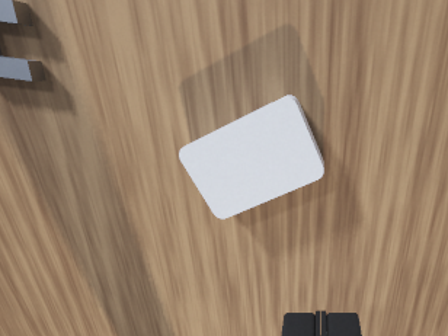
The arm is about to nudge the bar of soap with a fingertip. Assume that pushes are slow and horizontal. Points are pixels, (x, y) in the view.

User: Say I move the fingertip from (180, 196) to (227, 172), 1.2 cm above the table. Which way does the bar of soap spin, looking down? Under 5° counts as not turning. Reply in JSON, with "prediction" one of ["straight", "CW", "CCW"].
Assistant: {"prediction": "straight"}
